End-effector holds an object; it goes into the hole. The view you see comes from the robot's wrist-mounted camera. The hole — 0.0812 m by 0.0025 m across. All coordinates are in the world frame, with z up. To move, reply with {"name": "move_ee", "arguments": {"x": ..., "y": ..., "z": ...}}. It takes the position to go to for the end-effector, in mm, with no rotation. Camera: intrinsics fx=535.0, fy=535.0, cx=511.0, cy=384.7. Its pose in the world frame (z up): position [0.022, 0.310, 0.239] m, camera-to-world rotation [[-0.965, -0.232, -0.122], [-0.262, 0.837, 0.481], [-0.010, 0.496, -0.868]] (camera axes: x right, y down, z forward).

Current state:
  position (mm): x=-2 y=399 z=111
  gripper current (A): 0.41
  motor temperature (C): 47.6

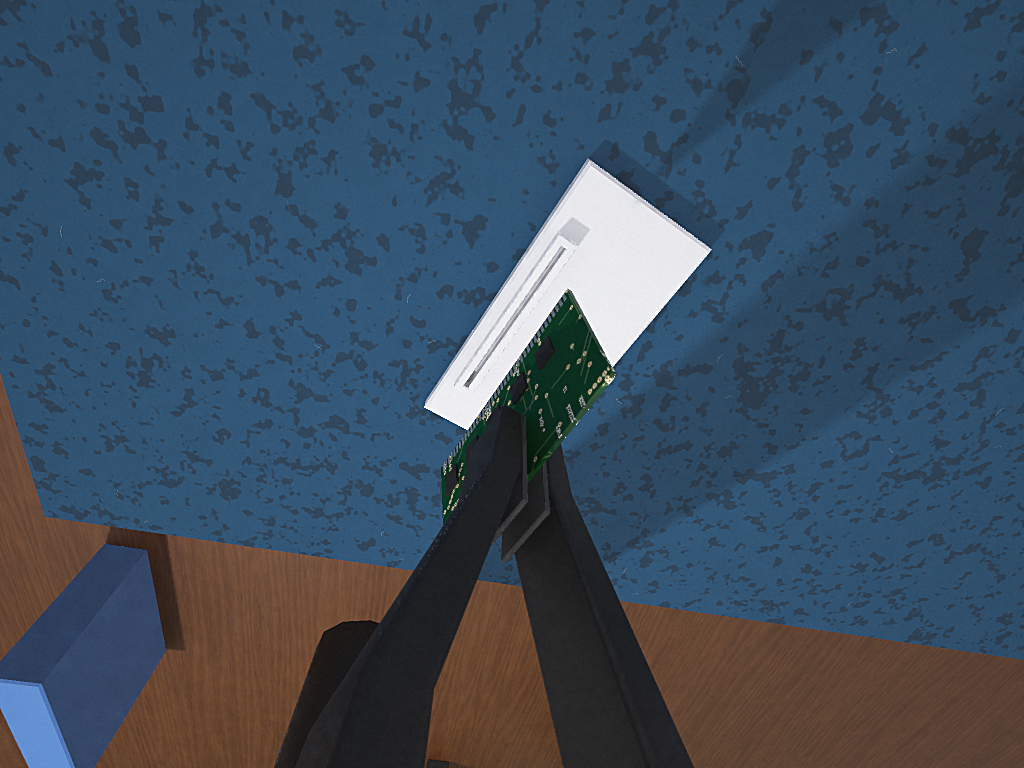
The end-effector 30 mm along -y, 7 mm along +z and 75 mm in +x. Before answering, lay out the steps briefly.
Now at x=-2 y=399 z=111
Move by x=75 y=-30 z=7
x: -2 + 75 = 73
y: 399 - 30 = 369
z: 111 + 7 = 118
=> {"name": "move_ee", "arguments": {"x": 73, "y": 369, "z": 118}}
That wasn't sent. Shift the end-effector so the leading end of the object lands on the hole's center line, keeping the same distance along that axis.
{"name": "move_ee", "arguments": {"x": -7, "y": 404, "z": 111}}
